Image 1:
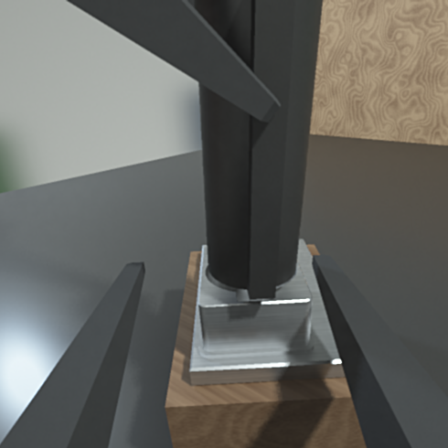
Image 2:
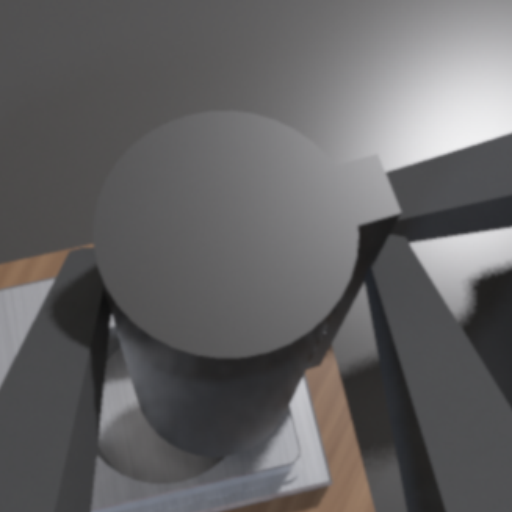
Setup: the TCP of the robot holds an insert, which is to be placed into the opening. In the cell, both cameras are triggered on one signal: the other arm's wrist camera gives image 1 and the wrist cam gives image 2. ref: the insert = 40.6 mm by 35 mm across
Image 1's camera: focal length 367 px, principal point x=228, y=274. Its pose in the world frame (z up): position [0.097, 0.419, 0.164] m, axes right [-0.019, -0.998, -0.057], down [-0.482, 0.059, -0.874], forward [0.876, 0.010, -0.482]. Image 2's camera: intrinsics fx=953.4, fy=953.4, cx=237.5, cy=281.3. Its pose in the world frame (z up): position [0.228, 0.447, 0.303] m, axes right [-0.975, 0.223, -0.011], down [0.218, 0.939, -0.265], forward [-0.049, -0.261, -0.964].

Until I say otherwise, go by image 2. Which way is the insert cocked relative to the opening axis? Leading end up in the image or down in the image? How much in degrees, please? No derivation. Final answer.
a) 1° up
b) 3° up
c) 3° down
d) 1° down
c

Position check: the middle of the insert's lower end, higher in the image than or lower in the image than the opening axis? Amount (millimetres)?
higher, 2.6 mm

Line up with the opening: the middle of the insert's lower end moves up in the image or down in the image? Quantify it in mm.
down, 2.6 mm

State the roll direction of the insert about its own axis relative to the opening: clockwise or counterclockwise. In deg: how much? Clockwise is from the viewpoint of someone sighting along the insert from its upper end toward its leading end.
counterclockwise, 5°

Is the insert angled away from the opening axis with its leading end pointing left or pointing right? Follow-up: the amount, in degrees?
left, 3°

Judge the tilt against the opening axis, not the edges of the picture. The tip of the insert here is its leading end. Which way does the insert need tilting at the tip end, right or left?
Right
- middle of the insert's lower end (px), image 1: x=251, y=265
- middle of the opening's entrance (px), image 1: x=250, y=268
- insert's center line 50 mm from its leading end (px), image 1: x=254, y=133
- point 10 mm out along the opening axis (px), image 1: x=249, y=248
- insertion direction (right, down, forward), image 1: [0.06, 0.87, 0.48]
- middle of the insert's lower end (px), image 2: x=214, y=376
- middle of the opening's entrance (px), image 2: x=163, y=394
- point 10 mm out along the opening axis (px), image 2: x=159, y=387
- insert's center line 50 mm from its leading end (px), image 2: x=219, y=311
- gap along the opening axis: 8.2 mm
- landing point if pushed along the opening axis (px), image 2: x=215, y=382
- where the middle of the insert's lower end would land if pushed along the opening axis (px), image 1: x=252, y=282

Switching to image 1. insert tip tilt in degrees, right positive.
-3

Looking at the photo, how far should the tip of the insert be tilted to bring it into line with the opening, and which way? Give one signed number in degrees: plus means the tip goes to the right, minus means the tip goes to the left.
3°
